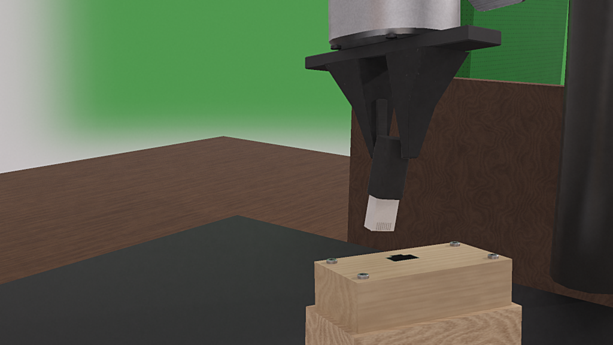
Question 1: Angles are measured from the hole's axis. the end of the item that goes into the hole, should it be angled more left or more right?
right
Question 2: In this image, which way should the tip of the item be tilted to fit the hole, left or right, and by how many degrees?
Right, 10 degrees
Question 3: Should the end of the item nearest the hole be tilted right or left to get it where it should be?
right
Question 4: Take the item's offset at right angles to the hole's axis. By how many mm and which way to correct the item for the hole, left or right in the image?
10.2 mm right
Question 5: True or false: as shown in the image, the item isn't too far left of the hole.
False
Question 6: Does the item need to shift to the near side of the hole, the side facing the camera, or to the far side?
near
